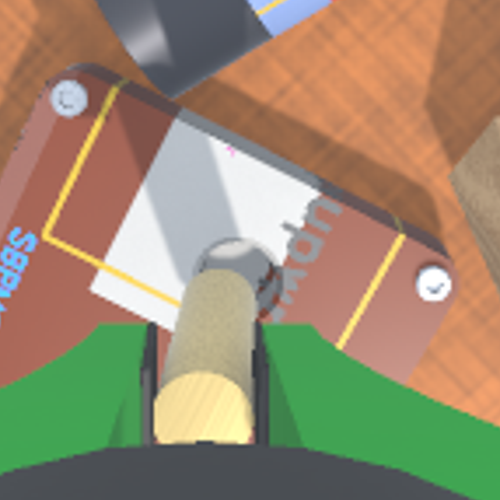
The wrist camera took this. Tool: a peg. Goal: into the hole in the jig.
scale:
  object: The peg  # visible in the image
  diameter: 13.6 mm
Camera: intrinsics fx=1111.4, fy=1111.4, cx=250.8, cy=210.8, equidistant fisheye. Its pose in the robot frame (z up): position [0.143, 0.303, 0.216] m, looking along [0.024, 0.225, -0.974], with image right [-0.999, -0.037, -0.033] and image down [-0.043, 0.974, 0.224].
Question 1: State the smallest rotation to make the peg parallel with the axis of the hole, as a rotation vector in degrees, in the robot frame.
[-2, 1, 0]
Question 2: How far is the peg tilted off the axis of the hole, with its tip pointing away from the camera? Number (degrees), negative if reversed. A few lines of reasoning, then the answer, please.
Tip at [219, 304]
50 mm back along its center line: [204, 404]
If it were straight, that would be at [197, 413]
The difference has a component of 10.0 px toward the camera
At about 6.56 px/mm, that's 10.0 / 6.56 = 1.5 mm
Its rear end leans asin(1.5 / 50) = 2° that way, so its tip points away from the camera
So: +2
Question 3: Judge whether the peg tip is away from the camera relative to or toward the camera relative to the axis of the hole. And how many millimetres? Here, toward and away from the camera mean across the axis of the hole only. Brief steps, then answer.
Tip at [219, 304], hole at [237, 281]
Gap along the axis ≈ 8.4 mm
Pushed straight in, it lands at [221, 291]
Its miss has a component of 11.9 px away from the camera
Scale that way ≈ 5.06 px/mm
Offset = 11.9 / 5.06 = 2.4 mm
So: 2.4 mm away
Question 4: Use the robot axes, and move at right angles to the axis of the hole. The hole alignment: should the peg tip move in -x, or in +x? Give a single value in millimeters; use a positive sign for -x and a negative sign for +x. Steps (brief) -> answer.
Move right ≈ 2.6 mm, along [-0.99, 0.14, 0.00]
Move away from the camera ≈ -2.4 mm, along [0.14, 0.99, 0.00]
x: 2.6 × -0.99 + -2.4 × 0.14 = -2.9 mm
So: +2.9
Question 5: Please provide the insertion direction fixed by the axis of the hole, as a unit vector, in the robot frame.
[0.00, 0.00, -1.00]
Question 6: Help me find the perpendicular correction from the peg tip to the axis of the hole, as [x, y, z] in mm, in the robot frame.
[-2.9, -2.0, 0.0]
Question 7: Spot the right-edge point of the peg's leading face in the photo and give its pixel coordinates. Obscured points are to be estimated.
[255, 311]
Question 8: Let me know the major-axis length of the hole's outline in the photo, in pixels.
79
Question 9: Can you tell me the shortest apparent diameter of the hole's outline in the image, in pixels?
75
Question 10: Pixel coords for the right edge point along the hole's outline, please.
[276, 288]
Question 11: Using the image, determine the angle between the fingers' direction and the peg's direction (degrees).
3
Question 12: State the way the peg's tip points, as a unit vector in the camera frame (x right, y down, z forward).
[0.01, -0.20, 0.98]
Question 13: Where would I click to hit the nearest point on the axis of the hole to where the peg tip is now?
[235, 295]
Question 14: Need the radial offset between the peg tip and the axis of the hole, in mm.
3.5
